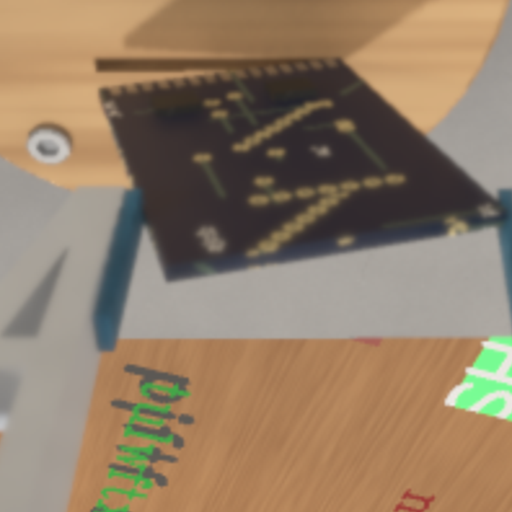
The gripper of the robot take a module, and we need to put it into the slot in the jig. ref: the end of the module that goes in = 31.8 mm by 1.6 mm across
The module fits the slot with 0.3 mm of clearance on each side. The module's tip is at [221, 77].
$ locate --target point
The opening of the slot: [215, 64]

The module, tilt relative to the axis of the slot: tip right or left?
Left
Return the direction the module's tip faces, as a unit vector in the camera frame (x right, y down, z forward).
[-0.29, -0.35, 0.89]
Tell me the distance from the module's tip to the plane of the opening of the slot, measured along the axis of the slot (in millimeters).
5.7 mm
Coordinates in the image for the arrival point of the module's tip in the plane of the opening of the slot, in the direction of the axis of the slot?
[225, 53]
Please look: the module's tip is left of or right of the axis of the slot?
Right
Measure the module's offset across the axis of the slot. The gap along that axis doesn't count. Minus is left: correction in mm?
-1.0 mm
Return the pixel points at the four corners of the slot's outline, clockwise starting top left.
[93, 58], [336, 57], [336, 71], [95, 71]
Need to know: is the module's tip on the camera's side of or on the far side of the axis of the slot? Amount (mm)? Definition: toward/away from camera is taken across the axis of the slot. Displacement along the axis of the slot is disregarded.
Camera's side, 2.0 mm
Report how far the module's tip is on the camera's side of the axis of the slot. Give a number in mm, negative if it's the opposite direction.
2.0
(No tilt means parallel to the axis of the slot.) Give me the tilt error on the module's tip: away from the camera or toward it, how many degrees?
Away from the camera, 21°
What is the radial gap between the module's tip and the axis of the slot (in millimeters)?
2.2 mm
